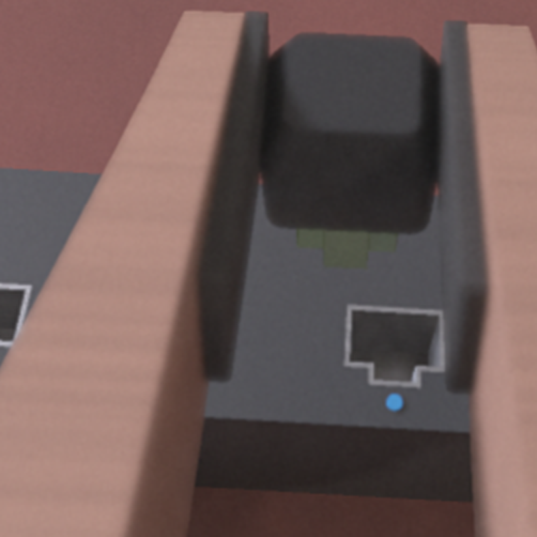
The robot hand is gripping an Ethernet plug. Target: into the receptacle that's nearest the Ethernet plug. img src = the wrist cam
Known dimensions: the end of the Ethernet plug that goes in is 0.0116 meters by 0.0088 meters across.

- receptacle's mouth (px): (395, 338)
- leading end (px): (347, 224)
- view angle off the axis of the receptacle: 21°
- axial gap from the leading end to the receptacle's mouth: 25 mm
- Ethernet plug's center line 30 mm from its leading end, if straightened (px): (364, 88)
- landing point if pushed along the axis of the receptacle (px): (337, 306)
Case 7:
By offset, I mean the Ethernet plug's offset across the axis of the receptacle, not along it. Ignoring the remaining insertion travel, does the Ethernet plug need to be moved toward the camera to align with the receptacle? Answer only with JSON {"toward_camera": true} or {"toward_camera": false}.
{"toward_camera": true}
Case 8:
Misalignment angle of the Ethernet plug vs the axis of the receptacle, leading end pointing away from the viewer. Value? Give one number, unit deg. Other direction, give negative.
4
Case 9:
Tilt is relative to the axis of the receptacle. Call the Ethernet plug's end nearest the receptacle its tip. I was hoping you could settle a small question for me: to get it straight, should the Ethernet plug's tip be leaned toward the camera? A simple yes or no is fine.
Yes
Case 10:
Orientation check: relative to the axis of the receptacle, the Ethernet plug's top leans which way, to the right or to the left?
left
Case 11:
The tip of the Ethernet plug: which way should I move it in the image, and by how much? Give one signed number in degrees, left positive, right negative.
2°
